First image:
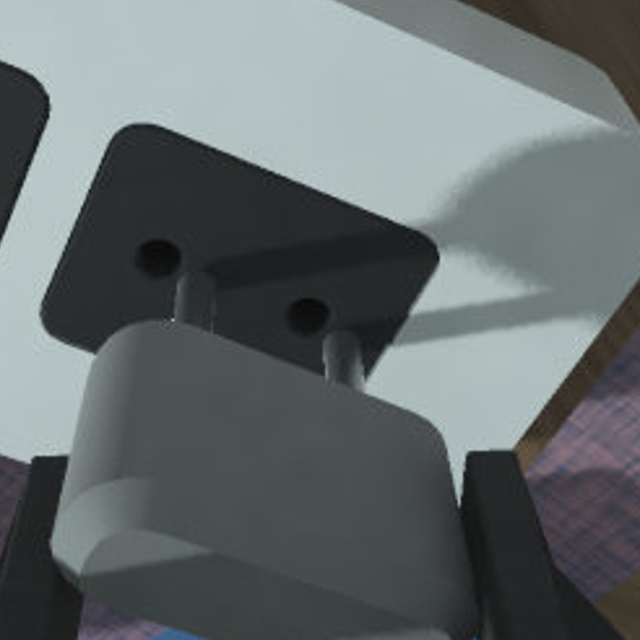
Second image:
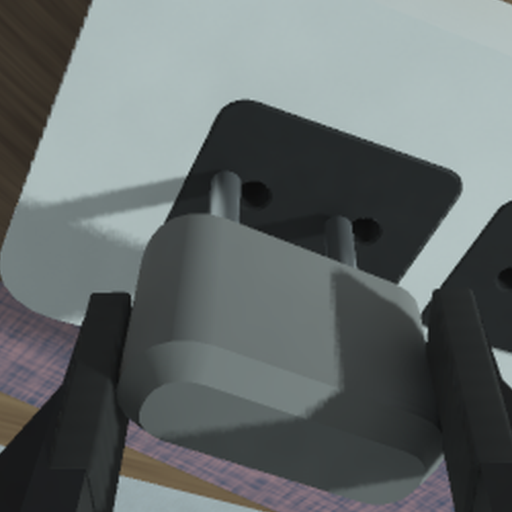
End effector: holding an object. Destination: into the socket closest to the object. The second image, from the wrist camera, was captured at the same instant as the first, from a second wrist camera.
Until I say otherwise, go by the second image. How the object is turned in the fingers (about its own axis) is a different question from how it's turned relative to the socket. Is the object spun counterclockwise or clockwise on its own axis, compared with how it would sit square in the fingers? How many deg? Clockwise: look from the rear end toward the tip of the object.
clockwise, 27°
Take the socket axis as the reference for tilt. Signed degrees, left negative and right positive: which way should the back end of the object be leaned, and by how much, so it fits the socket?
+2°
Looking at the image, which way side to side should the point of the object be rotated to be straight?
Left
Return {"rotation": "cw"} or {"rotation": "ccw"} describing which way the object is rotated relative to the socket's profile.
{"rotation": "cw"}
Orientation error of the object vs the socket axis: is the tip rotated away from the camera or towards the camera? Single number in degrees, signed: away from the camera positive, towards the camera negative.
+2
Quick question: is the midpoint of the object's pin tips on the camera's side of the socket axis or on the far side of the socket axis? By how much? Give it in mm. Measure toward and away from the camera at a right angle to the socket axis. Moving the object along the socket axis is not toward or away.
camera's side, 3 mm
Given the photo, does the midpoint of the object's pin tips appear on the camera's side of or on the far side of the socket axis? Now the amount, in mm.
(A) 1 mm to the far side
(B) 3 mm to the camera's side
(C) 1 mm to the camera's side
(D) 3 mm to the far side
B
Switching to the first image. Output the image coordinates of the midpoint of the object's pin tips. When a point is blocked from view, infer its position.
x=270, y=313
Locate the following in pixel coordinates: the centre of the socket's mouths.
x=235, y=289
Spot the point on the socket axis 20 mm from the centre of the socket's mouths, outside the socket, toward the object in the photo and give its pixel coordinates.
x=224, y=401
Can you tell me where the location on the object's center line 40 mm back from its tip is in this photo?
x=272, y=596
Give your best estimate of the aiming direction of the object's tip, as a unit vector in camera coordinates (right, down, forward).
[-0.01, -0.51, 0.86]
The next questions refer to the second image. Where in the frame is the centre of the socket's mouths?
x=309, y=214
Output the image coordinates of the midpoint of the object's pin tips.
x=282, y=203
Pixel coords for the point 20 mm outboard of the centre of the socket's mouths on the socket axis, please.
x=319, y=312
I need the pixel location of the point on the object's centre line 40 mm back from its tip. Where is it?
x=286, y=430
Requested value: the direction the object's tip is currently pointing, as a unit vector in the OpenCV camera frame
[-0.01, -0.51, 0.86]
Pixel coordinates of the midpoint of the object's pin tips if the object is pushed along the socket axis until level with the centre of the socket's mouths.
x=282, y=200
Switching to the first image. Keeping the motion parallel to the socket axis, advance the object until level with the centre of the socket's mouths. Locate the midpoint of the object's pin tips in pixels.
x=270, y=310
